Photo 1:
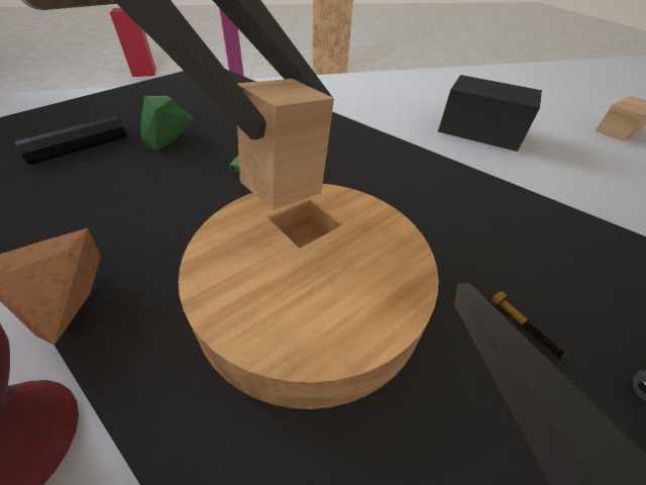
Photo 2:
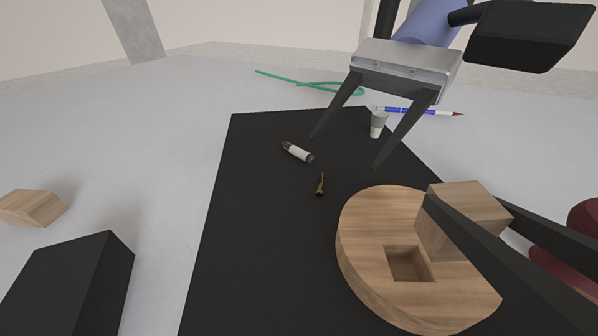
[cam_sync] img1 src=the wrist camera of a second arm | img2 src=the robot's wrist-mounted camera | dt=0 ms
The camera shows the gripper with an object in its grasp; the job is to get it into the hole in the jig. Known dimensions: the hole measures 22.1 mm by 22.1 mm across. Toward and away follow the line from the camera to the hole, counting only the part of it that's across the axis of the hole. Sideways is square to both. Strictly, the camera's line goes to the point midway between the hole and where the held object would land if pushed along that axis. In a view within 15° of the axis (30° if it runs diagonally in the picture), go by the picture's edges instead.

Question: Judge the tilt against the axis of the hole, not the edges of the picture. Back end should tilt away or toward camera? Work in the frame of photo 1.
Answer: toward
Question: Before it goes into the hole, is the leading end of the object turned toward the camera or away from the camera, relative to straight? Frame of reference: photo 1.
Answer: toward
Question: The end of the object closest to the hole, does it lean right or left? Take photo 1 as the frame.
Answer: It leans left.
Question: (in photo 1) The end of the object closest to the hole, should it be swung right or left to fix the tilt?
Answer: It should be swung right.
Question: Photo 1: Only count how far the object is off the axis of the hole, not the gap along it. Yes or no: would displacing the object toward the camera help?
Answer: No
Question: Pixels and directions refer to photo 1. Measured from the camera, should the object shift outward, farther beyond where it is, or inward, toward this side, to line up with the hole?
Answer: Outward
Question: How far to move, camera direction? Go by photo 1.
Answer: 6.2 mm away from the camera.
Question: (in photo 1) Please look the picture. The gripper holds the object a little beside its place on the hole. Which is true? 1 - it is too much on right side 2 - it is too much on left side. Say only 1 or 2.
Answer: 2
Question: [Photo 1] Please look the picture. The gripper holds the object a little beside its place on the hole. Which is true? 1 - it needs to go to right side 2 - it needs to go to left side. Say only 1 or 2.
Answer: 1
